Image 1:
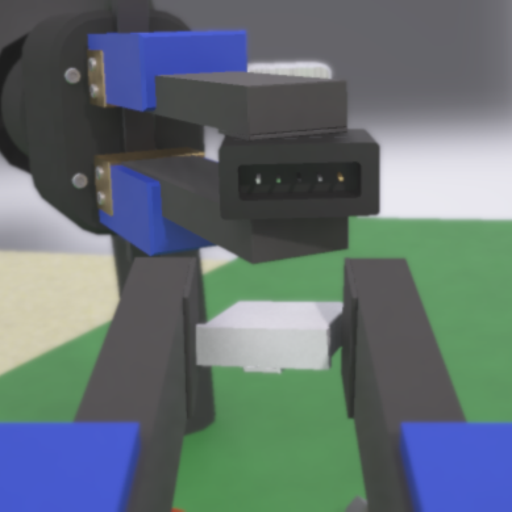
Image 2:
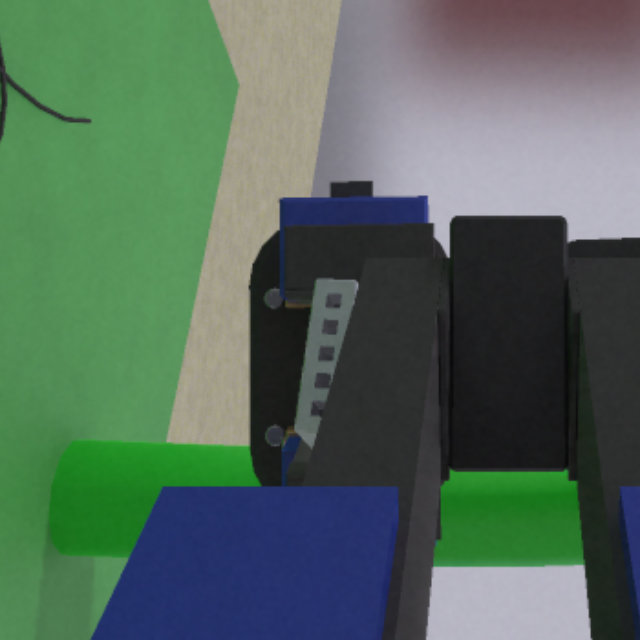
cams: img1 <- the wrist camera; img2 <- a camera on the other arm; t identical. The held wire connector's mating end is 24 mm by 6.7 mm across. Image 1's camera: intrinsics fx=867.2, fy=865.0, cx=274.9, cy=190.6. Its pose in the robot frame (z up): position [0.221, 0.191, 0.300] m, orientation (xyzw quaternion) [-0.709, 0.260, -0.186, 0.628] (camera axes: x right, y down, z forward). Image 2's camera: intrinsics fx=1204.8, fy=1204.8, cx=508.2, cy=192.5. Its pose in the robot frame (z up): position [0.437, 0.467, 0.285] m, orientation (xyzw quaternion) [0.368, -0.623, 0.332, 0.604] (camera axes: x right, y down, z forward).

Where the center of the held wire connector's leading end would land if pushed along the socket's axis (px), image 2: (322, 354)
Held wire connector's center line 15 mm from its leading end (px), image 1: (269, 338)
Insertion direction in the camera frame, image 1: [0.00, -0.19, 0.98]
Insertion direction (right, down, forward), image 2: [0.00, -0.12, -0.99]

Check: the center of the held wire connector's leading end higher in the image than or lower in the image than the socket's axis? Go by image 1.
Lower

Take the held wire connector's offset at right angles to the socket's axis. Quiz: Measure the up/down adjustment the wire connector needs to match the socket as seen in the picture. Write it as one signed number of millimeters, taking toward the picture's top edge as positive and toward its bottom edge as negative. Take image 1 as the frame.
+27.3 mm
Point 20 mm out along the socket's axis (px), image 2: (508, 340)
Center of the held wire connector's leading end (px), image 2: (326, 353)
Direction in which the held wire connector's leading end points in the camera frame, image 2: [-0.07, -0.42, -0.90]

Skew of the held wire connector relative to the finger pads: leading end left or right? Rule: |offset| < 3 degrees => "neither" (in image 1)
Right

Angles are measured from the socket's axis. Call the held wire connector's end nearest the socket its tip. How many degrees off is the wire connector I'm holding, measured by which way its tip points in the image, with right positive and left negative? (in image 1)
19°
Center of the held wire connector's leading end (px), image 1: (293, 317)
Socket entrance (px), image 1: (299, 181)

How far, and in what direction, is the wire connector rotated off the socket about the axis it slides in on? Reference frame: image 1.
3 degrees counterclockwise
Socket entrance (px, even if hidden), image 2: (508, 341)
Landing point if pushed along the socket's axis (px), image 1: (293, 311)

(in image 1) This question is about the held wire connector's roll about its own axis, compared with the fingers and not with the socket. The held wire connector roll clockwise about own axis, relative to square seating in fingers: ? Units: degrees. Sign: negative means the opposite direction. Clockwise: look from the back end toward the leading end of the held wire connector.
-4
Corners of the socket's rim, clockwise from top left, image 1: (237, 164), (361, 161), (361, 197), (238, 201)
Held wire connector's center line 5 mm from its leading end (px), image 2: (333, 363)
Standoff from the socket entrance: 4.0 mm
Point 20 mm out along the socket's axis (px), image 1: (302, 201)

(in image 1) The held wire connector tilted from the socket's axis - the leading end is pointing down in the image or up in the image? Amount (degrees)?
3 degrees down

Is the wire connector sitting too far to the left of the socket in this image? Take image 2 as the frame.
Yes
